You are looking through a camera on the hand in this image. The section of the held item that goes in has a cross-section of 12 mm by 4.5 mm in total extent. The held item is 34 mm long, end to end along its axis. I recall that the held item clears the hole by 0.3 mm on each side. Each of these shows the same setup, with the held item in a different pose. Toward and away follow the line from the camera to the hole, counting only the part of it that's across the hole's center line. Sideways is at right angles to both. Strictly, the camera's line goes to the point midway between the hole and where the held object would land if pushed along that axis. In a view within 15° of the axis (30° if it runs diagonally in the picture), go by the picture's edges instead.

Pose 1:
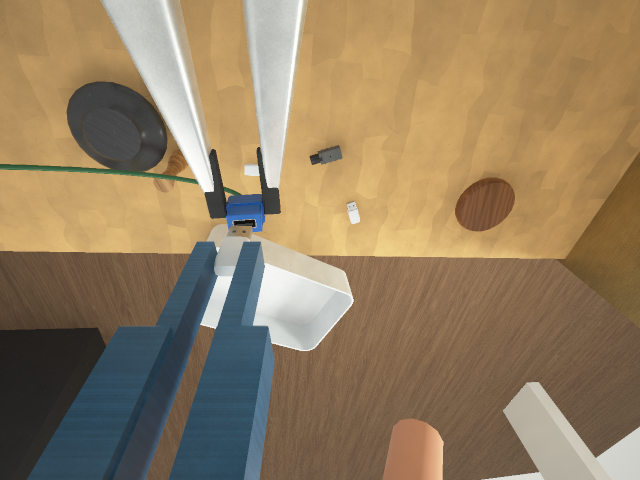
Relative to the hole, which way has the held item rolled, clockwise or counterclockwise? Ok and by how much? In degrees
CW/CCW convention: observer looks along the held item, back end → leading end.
Clockwise, 1 degree
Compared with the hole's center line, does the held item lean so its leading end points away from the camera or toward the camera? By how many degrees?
Toward, 9 degrees
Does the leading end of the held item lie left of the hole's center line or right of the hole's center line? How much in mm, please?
Left, 1.2 mm
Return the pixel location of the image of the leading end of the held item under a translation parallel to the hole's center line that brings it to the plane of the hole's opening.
(242, 222)

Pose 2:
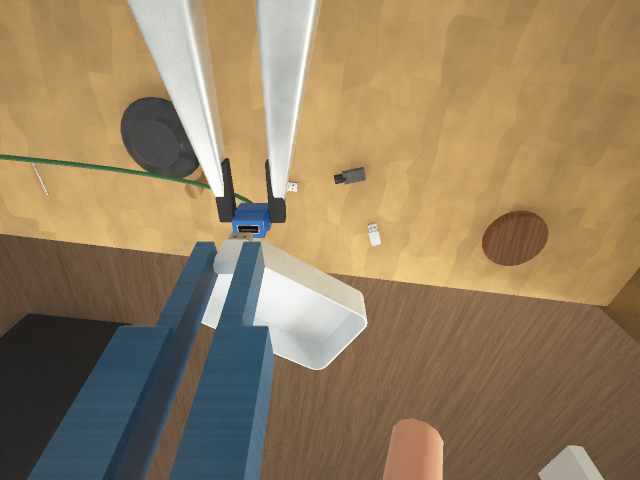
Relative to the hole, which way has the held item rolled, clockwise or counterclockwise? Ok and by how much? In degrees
Counterclockwise, 1 degree
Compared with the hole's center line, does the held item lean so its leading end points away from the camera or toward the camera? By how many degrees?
0 degrees
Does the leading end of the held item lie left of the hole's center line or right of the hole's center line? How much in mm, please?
Left, 1.4 mm
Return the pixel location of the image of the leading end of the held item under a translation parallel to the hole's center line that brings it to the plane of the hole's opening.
(248, 224)

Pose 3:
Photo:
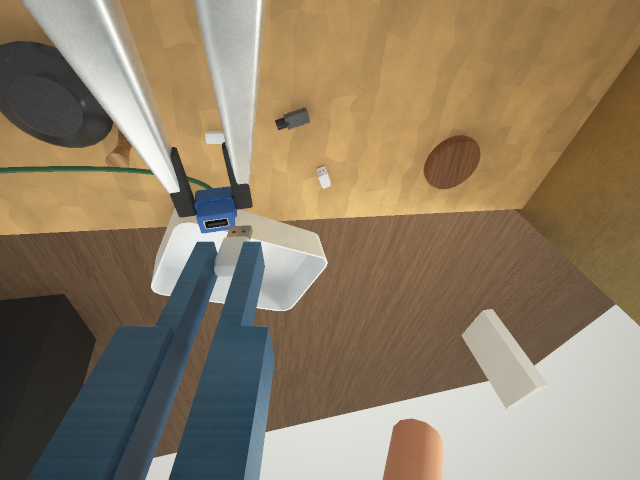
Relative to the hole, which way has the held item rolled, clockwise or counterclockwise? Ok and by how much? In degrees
Counterclockwise, 2 degrees
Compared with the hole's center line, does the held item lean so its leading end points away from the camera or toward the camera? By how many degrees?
Away, 1 degree
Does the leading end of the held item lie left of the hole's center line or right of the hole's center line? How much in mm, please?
Right, 13.6 mm
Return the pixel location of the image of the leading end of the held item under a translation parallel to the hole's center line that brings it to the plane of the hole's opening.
(240, 220)

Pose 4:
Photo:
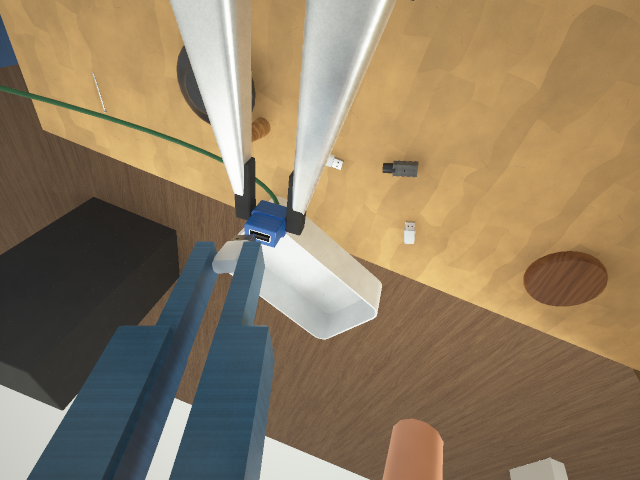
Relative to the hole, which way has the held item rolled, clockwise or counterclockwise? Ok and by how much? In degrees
Counterclockwise, 17 degrees
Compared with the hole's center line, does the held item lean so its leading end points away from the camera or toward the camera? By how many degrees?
Away, 17 degrees
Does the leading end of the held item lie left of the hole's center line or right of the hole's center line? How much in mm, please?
Left, 5.9 mm
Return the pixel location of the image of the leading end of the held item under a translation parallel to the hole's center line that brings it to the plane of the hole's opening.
(250, 231)

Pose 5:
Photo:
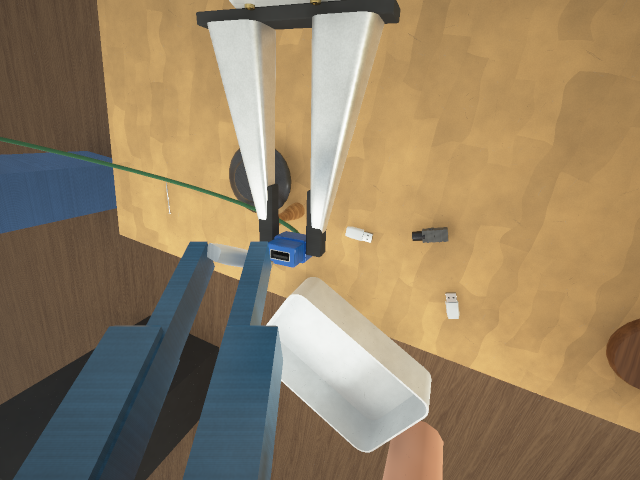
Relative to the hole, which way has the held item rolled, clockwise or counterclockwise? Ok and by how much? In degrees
Clockwise, 5 degrees
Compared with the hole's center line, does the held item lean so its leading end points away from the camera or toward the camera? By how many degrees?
Toward, 3 degrees
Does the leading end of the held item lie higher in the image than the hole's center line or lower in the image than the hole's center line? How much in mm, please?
Higher, 0.8 mm
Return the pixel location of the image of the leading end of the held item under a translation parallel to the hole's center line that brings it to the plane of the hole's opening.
(277, 255)

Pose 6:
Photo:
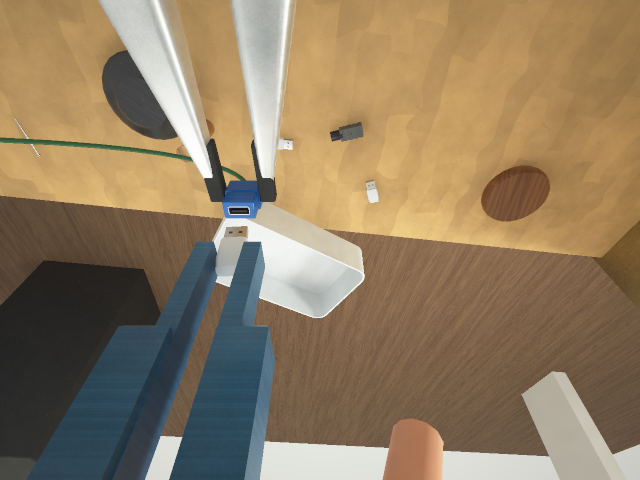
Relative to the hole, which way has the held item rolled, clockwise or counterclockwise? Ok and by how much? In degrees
0 degrees
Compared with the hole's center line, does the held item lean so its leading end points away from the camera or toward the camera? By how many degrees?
Away, 3 degrees
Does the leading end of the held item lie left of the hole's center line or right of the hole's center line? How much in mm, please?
Right, 3.0 mm
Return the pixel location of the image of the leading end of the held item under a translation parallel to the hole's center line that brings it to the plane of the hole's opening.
(245, 206)

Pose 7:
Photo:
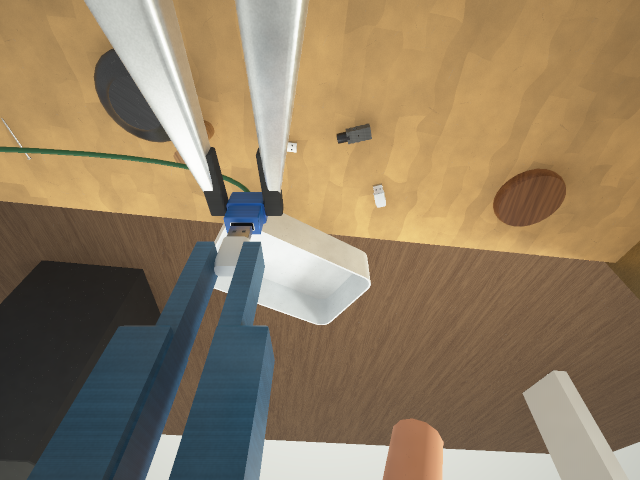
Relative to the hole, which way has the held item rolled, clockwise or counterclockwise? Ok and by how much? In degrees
0 degrees
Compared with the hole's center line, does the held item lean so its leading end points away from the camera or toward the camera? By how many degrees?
0 degrees
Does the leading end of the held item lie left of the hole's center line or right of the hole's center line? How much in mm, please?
0.0 mm
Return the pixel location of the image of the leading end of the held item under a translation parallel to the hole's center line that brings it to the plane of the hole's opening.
(242, 226)

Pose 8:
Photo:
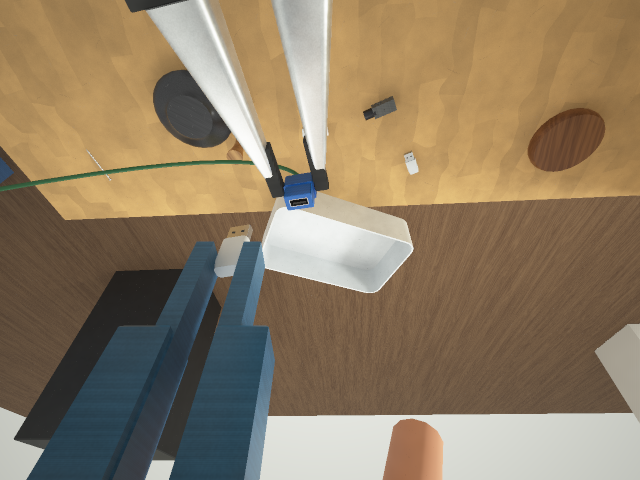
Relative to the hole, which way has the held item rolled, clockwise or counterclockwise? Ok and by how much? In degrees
Counterclockwise, 1 degree
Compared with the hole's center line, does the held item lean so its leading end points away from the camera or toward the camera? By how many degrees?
Away, 3 degrees
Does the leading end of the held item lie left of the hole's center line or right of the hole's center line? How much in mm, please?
Left, 31.6 mm
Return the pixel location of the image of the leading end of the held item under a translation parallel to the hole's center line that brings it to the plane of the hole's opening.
(255, 184)
